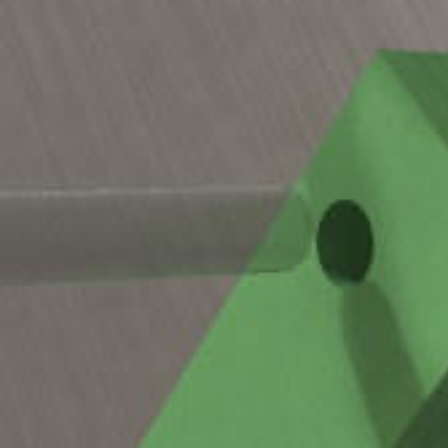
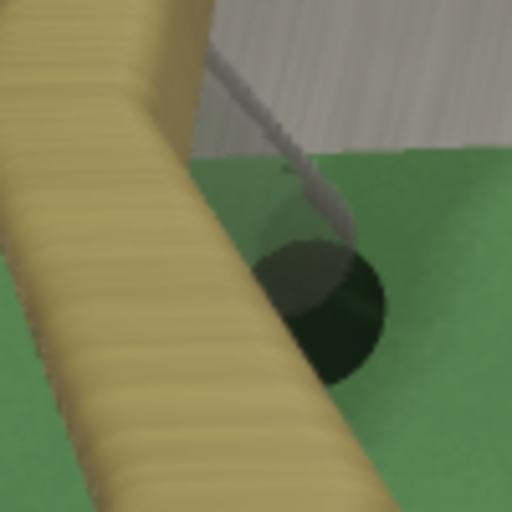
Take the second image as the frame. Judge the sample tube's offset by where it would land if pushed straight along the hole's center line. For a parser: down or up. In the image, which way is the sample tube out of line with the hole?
up
